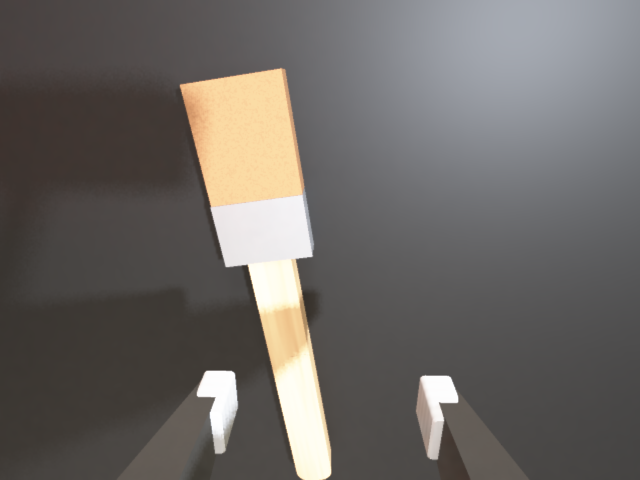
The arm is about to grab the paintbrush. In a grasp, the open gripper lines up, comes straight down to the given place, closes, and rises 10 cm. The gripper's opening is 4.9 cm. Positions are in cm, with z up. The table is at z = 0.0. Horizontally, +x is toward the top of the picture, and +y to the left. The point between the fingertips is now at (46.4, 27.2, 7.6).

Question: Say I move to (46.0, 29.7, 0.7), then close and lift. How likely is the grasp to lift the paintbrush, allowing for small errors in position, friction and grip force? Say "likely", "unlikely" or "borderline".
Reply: likely
